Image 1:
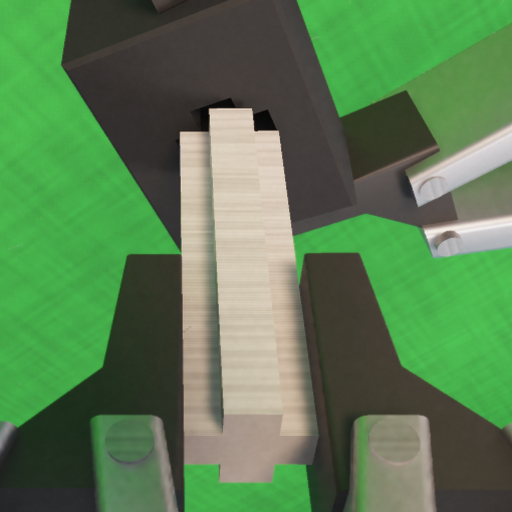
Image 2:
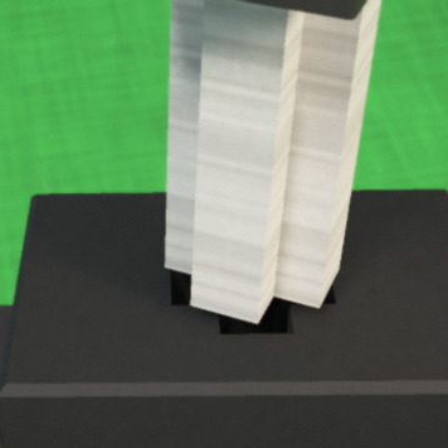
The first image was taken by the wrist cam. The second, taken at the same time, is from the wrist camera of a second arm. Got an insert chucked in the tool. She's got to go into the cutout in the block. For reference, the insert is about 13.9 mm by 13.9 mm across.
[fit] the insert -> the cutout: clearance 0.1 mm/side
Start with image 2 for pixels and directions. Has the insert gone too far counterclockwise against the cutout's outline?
No
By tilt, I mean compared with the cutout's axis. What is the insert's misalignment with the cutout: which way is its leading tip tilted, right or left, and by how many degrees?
Left, 2 degrees
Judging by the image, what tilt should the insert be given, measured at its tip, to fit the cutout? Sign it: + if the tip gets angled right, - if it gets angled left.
2°
